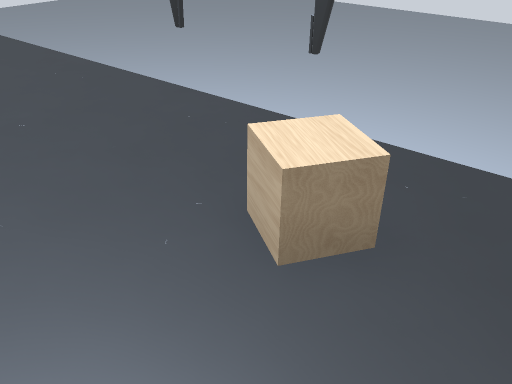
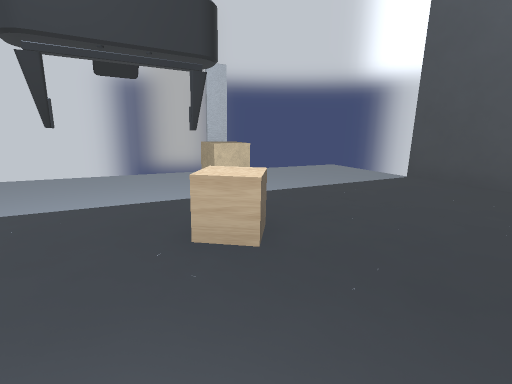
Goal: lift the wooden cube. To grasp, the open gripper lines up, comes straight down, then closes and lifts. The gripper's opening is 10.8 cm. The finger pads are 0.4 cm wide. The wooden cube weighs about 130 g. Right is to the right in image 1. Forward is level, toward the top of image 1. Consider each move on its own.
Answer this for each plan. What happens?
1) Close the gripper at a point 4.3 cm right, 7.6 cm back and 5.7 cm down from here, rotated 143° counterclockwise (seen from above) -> It's held firmly, and lifts cleanly.
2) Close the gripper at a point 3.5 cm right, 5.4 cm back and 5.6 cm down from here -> A finger hits the wooden cube on the way in.
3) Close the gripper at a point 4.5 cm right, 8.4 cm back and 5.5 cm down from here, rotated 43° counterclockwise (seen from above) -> It's held firmly, and lifts cleanly.
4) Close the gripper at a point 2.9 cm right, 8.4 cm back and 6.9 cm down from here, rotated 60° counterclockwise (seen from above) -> It's held firmly, and lifts cleanly.
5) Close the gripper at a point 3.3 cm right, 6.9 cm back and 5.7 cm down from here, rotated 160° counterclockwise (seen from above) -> It's held firmly, and lifts cleanly.
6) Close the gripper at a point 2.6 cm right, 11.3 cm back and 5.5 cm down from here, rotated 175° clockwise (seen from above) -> It slips out as the fingers close.
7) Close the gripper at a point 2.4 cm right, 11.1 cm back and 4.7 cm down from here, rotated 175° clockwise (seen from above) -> It slips out as the fingers close.
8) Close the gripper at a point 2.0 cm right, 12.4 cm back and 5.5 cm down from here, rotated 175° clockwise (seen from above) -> The fingers miss it, and close on air.
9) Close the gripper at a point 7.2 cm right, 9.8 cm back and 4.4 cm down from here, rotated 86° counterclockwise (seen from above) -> It slips out as the fingers close.
